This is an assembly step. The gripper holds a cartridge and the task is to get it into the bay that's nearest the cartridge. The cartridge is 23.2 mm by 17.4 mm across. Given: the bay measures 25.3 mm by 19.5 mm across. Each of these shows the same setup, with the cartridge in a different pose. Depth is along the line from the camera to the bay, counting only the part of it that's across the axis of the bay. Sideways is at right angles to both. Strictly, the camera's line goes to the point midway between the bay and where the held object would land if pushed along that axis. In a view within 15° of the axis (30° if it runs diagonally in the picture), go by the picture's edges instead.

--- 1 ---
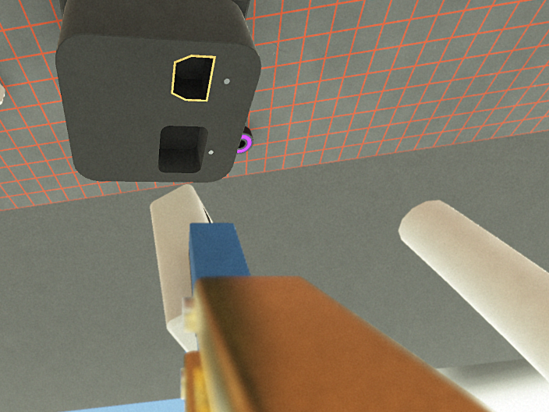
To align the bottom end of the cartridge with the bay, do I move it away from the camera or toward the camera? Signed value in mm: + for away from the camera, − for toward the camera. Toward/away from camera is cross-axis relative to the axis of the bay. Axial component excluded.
-1.4
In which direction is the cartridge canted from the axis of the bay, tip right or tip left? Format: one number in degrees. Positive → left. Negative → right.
5
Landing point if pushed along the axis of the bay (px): (175,154)

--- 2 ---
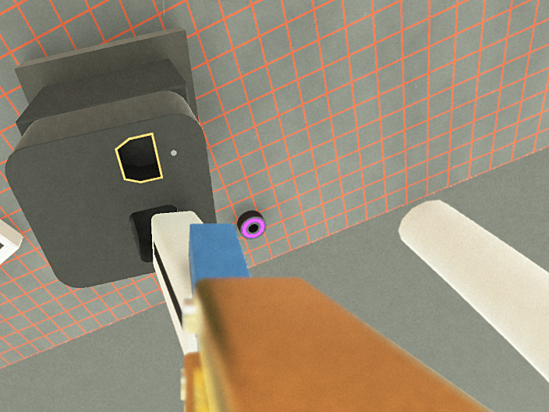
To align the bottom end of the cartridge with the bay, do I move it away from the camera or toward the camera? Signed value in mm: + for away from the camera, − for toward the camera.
0.4
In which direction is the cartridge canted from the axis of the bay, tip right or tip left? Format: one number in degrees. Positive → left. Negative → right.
6
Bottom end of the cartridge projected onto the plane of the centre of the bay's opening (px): (172,231)

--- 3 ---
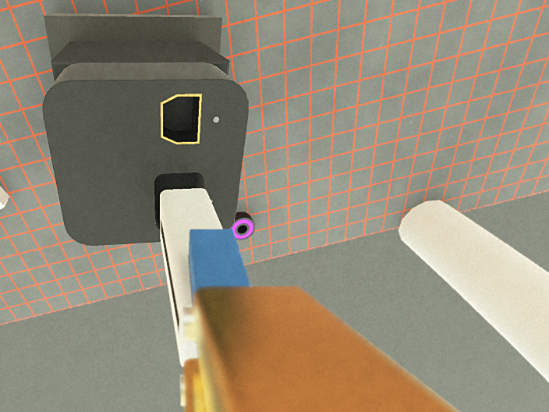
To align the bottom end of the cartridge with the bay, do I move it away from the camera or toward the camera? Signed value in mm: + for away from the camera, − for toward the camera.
0.0
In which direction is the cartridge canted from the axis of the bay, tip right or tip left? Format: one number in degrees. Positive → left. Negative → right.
0
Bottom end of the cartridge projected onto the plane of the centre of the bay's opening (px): (179,202)

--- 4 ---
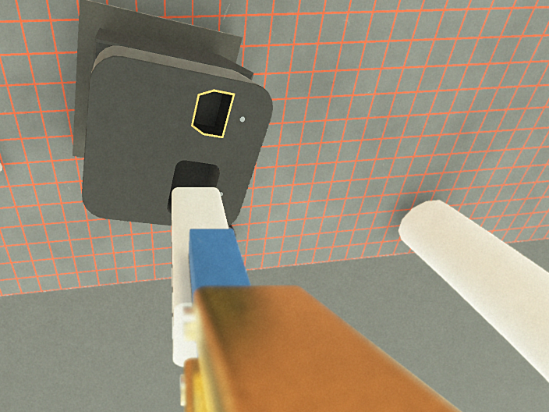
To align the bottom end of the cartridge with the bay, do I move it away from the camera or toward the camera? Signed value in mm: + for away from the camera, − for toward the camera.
2.2
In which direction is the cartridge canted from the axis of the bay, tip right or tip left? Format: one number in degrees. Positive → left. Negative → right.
-7
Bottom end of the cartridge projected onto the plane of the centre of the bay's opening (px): (185,188)

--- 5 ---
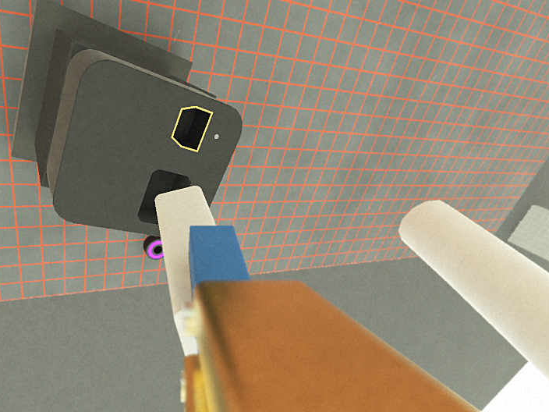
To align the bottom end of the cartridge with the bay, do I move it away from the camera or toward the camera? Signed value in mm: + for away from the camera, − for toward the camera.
5.8
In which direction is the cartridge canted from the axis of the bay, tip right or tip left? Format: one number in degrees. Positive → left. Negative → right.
-12
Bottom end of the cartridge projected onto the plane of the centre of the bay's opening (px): (160,187)

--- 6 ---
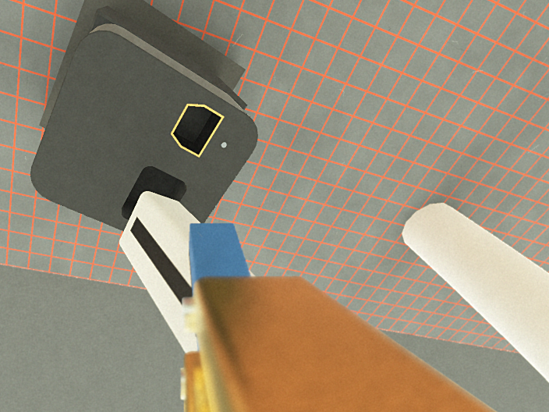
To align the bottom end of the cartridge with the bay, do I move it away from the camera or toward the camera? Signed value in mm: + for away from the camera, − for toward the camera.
-1.6
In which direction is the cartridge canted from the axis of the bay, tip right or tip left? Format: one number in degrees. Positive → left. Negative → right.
20
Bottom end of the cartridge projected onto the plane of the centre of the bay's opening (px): (148,204)

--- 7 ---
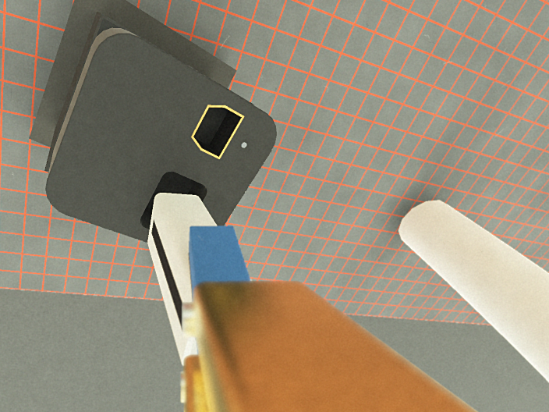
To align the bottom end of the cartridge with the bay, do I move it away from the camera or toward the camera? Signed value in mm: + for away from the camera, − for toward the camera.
-2.2
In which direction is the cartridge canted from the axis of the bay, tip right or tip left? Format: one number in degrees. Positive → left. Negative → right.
1
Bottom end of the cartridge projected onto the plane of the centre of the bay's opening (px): (169,213)

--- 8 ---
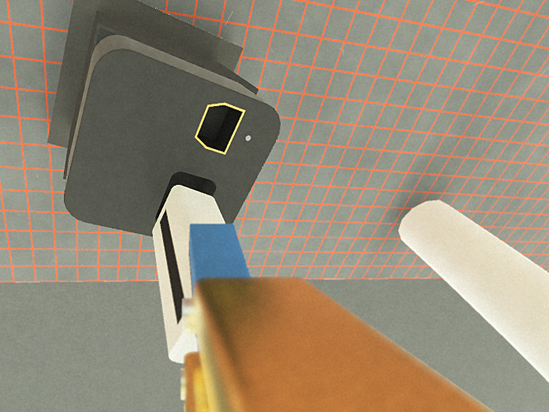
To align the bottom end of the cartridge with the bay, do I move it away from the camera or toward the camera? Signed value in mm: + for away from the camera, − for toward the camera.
2.3
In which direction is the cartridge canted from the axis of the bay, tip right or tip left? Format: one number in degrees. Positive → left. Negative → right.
-3
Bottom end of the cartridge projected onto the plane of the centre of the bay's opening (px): (177,201)
